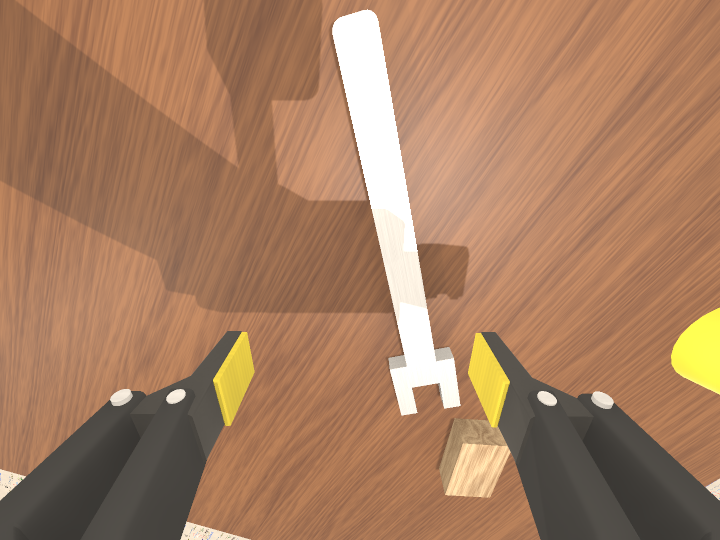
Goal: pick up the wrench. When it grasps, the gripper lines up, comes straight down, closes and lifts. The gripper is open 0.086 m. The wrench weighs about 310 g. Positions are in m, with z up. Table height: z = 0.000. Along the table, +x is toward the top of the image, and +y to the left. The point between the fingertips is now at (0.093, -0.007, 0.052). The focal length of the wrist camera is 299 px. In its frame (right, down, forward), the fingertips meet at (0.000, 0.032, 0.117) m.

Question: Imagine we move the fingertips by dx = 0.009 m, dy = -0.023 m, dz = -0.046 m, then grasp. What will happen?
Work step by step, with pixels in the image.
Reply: Open fingertips: (323, 279) and (489, 280)
Their height above the table: 0.007 m
Way in: clear.
The fingers overlap it by 0.003 m from their tips.
Width at the pads: 0.021 m
Once gripped, the pads press on it head-on.
Weight: about 310 g
Center of mass: (404, 279), 0.001 m horizontally from the middle of where it's gripped
The pads can hold that.
Answer: It's held firmly, and lifts cleanly.

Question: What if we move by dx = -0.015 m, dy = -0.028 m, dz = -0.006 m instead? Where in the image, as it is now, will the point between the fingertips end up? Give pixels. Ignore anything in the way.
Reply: (426, 370)

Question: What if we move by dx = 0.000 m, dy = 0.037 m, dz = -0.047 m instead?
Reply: (292, 293)

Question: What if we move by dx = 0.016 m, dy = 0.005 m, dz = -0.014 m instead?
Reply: (350, 298)
